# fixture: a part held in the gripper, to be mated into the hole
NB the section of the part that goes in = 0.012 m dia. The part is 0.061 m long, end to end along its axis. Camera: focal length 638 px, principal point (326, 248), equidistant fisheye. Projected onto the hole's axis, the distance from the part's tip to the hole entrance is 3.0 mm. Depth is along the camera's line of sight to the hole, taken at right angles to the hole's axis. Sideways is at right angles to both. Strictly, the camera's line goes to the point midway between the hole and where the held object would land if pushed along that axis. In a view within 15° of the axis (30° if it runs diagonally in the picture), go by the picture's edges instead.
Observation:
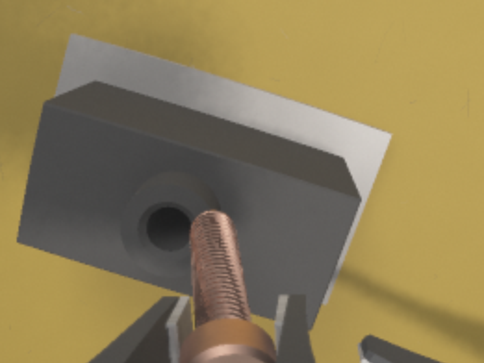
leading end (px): (212, 229)
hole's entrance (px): (168, 231)
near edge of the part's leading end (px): (220, 211)
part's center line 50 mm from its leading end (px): (226, 350)
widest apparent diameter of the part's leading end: 44 px
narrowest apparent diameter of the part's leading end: 39 px
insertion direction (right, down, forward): [-0.07, -0.36, 0.93]
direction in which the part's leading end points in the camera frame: [-0.20, -0.49, 0.85]
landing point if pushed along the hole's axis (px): (213, 226)
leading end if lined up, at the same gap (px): (166, 235)
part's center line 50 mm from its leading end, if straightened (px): (187, 318)

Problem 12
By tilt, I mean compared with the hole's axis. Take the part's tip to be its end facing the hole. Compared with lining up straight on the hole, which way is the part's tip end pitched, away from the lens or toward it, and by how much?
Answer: Toward the lens, 4.8°

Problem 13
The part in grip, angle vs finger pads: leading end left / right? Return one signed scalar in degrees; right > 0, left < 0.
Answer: -10.9

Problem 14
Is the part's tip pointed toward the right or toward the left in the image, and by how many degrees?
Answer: Toward the left, 10.7°

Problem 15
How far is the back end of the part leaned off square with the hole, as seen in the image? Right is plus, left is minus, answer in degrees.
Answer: 10.7°

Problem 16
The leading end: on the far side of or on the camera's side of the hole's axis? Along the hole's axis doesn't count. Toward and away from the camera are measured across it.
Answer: camera's side
